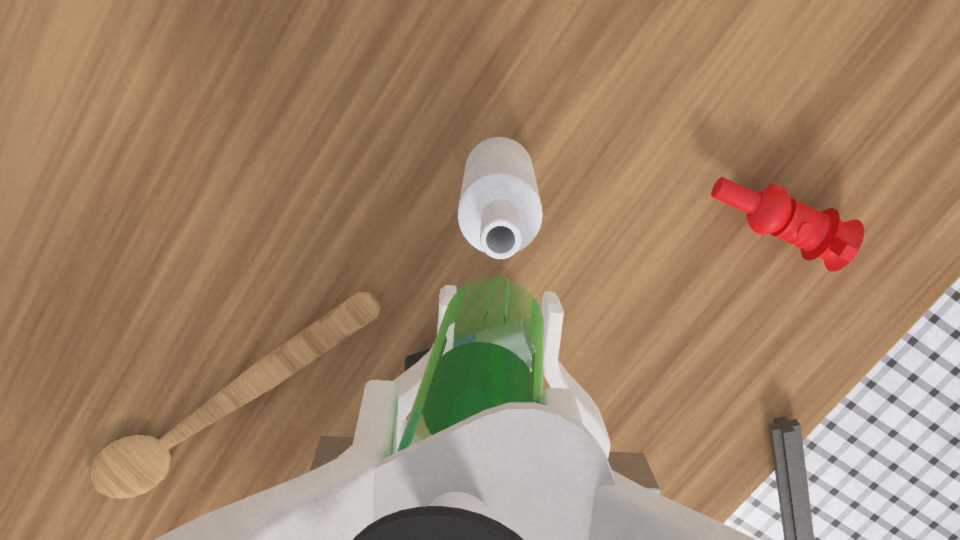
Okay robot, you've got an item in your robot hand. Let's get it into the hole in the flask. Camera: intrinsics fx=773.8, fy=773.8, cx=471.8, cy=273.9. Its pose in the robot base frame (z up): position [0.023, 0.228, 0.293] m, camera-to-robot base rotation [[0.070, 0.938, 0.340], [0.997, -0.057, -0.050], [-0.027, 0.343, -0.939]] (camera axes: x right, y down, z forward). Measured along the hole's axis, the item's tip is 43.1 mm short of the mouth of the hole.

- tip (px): [501, 282]
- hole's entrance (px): [500, 239]
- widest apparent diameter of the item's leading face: 16 px
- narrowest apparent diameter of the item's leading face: 15 px
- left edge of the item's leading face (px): [493, 282]
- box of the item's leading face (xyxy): [493, 275, 509, 289]
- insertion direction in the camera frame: [0.03, -0.34, 0.94]
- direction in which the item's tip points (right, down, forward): [0.10, -0.33, 0.94]
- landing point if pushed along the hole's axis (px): [500, 227]
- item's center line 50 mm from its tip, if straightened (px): [503, 391]

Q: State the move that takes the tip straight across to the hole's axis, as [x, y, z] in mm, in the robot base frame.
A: [3.6, -0.1, 0.0]

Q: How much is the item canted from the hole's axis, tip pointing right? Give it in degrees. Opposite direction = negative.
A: +4

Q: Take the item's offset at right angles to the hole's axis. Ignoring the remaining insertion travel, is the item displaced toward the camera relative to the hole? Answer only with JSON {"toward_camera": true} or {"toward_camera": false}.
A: {"toward_camera": true}

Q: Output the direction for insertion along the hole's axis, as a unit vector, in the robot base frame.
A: [0.00, 0.00, -1.00]

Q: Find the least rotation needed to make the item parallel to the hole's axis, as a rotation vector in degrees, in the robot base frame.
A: [-4, 1, 0]

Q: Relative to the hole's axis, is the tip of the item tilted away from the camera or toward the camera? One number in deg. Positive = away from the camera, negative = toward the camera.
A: +1

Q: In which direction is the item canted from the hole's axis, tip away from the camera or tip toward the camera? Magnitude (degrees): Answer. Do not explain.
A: away, 1°
